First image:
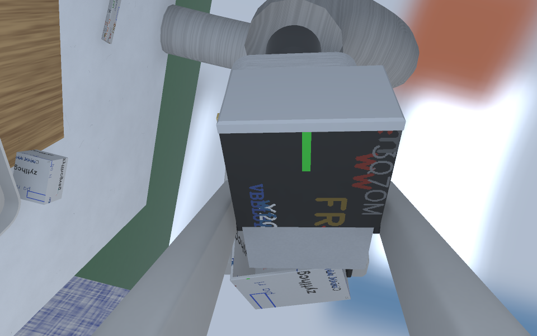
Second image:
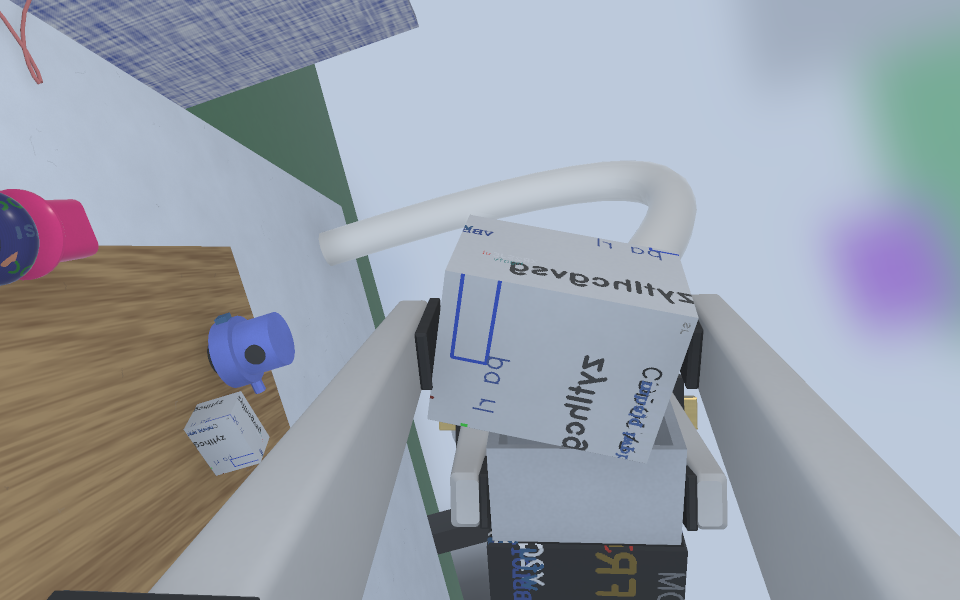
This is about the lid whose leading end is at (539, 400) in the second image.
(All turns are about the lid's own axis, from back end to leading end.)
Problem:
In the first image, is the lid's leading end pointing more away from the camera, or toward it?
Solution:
toward
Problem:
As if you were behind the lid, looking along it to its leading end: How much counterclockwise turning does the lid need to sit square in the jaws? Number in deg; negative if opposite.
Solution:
+3.0
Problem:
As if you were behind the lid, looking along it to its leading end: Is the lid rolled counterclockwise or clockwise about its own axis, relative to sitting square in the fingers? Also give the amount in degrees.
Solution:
clockwise, 3.0 degrees
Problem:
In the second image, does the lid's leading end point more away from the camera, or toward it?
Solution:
away
